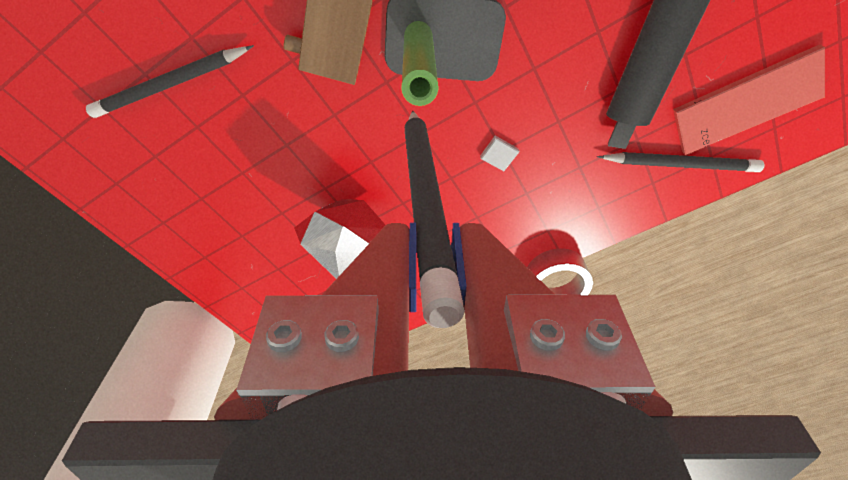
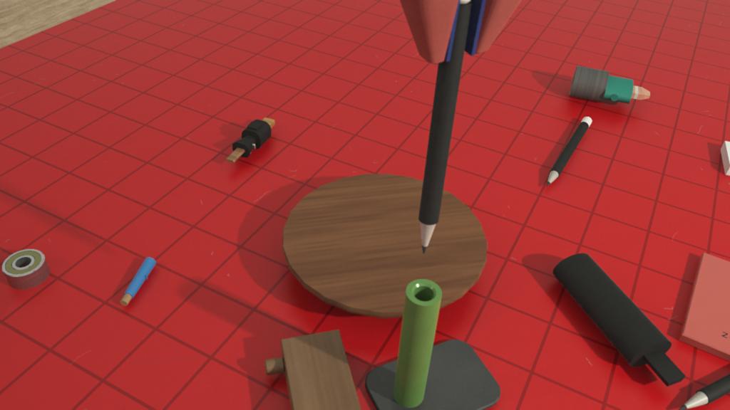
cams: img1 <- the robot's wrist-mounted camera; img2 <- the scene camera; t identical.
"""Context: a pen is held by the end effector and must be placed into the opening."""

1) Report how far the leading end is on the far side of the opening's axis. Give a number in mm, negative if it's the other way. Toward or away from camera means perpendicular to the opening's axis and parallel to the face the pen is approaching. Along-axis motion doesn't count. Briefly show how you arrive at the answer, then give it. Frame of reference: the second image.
The second image: leading end at (423, 253), opening at (423, 292)
The first image: leading end at (412, 111), opening at (419, 88)
Let g be the gap along the axis, d the offset away from the second image's camera, and s the offset to the right in the second image
s ≈ -2.2 mm
In the second image it looks 14.0 mm out along the axis: 0.68 g + 0.73 d = 14.0
In the first image it looks 7.6 mm out along the axis: 0.35 g - 0.69 d + 0.63 s = 7.6
Solving: g = 22.4 mm, d = -1.7 mm
Answer: -1.7
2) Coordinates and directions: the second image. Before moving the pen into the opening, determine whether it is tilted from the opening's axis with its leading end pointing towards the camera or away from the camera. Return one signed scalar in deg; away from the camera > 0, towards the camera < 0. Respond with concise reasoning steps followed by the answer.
If it were straight, the pen would be seen about 46° from end-on
It's seen about 51° from end-on
Its rear end leans 51 - 46 = 5° away from the camera, so its leading end points towards the camera
Answer: -5
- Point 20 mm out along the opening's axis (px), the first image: (420, 109)
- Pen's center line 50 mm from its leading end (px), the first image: (422, 177)
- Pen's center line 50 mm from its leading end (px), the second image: (440, 132)
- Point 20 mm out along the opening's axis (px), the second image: (429, 255)
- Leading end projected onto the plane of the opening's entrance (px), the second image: (417, 294)
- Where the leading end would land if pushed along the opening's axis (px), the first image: (412, 87)
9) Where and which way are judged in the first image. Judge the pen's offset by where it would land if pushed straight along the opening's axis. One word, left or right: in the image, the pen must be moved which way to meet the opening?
right
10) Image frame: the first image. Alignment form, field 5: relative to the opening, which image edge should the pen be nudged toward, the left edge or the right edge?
Right edge
